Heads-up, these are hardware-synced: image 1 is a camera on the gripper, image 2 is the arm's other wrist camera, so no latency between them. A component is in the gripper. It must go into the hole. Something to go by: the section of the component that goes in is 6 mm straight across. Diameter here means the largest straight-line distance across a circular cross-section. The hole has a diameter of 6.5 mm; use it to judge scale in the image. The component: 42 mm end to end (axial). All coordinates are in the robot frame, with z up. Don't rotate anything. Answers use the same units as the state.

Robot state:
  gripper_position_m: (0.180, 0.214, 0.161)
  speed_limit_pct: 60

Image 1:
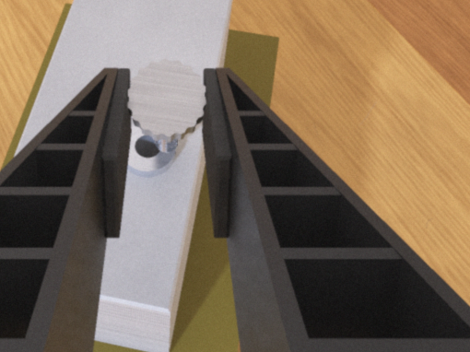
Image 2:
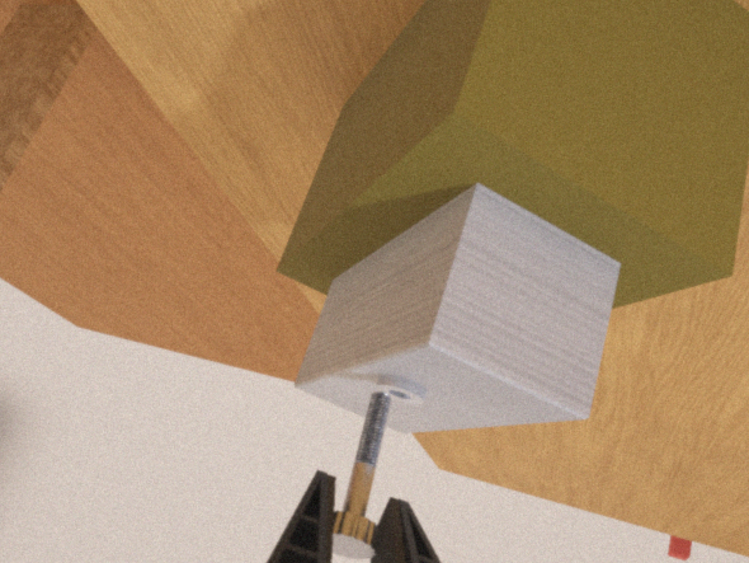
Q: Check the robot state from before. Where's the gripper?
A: (0.180, 0.214, 0.161)
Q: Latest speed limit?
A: 60%
